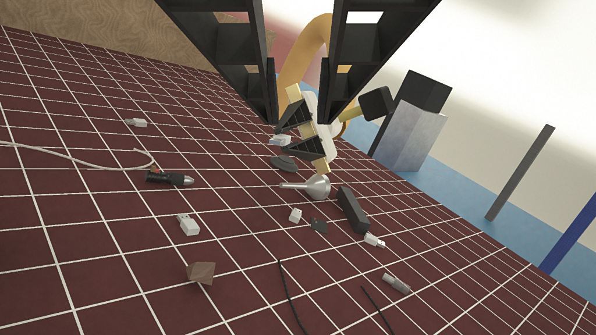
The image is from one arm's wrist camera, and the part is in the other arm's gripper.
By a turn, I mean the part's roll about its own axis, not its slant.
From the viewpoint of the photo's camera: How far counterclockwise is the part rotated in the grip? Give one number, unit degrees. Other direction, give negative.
-30

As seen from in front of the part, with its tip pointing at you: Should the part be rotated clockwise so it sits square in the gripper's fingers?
No

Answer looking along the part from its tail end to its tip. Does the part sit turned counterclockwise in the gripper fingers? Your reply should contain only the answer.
Yes
